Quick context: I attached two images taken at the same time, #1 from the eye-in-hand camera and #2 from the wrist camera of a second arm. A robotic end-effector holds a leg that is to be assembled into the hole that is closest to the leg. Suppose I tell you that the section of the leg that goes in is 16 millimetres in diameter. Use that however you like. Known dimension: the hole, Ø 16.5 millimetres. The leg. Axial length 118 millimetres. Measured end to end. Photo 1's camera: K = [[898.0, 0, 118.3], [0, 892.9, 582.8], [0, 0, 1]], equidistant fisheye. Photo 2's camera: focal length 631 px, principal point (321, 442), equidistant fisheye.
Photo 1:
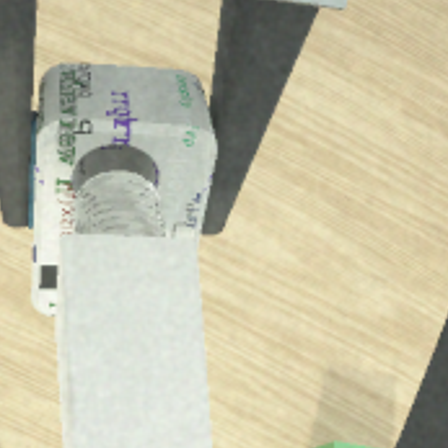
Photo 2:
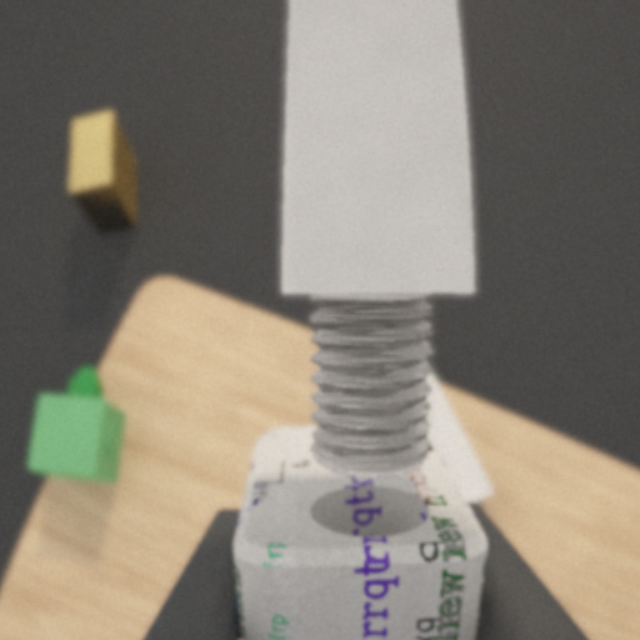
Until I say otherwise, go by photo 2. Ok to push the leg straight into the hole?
Yes. It's lined up and straight, so guide it straight in.

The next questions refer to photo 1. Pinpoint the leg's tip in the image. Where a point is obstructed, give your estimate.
(117, 203)

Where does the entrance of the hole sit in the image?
(115, 179)

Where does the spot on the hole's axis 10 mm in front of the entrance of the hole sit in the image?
(117, 210)

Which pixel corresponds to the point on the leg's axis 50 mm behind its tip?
(131, 410)

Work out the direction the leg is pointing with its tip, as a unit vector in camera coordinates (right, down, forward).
[-0.04, -0.88, 0.48]

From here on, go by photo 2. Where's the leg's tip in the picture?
(370, 456)

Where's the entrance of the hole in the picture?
(369, 509)

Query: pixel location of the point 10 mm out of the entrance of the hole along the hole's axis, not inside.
(370, 441)

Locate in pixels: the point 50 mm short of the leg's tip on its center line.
(368, 69)

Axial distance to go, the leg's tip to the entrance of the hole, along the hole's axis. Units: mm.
7.8 mm

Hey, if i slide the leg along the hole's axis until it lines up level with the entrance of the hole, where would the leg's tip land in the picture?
(369, 509)

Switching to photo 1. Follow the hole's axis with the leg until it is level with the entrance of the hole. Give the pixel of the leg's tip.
(115, 179)
